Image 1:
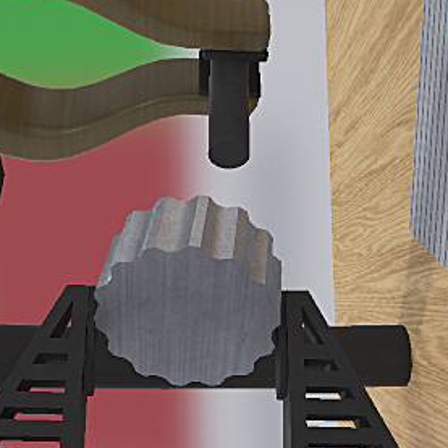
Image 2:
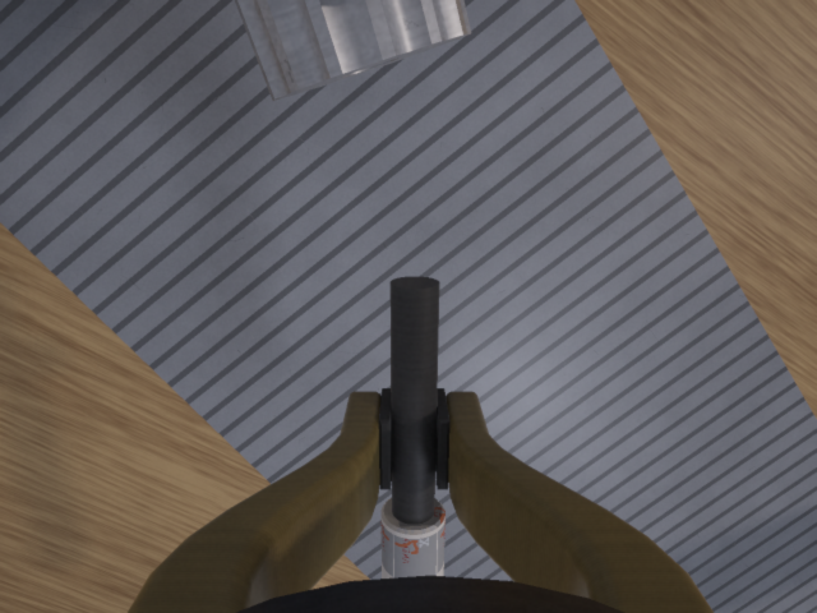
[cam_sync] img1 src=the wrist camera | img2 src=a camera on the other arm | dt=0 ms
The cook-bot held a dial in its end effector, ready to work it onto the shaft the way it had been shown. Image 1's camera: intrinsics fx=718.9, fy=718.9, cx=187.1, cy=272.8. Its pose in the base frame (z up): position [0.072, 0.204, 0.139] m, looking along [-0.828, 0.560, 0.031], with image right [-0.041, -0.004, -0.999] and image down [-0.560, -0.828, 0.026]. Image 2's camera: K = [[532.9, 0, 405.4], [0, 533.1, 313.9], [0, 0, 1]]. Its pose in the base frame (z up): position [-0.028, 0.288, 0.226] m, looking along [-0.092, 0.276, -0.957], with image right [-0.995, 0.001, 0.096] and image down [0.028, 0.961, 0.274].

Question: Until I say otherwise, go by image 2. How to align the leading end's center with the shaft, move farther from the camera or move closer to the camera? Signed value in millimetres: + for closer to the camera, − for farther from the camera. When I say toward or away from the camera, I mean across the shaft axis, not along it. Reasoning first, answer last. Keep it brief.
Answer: Image 2: leading end at [370, 67], shaft at [414, 282]
Image 1: leading end at [194, 268], shaft at [229, 154]
Let g be the gap along the axis, d the offset away from image 2's camera, and s the offset to the right in image 2
s ≈ -7.0 mm
In image 2 it looks 31.0 mm out along the axis: 0.97 g + 0.25 d + 0.01 s = 31.0
In image 1 it looks -6.0 mm across the axis (right is positive): 1.0 d - 0.08 s = -6.0
Solving: g = 33.7 mm, d = -6.6 mm
Answer: -6.6
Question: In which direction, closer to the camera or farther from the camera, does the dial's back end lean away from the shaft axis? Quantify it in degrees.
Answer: closer, 6°
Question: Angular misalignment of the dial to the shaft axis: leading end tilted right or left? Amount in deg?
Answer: right, 17°
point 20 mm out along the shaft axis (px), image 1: [229, 231]
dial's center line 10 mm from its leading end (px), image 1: [187, 305]
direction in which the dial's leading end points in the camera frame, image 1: [0.12, -0.62, 0.78]
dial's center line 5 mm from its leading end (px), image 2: [358, 30]
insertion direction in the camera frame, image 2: [0.00, 0.95, 0.31]
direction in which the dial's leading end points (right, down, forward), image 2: [0.29, 0.87, 0.40]
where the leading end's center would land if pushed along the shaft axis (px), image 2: [374, 292]
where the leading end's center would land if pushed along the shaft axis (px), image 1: [199, 128]
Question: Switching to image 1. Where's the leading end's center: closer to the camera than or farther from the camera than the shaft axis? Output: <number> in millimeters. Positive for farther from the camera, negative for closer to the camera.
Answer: -7.3
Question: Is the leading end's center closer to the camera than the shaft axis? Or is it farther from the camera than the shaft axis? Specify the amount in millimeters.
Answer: closer, 7.3 mm
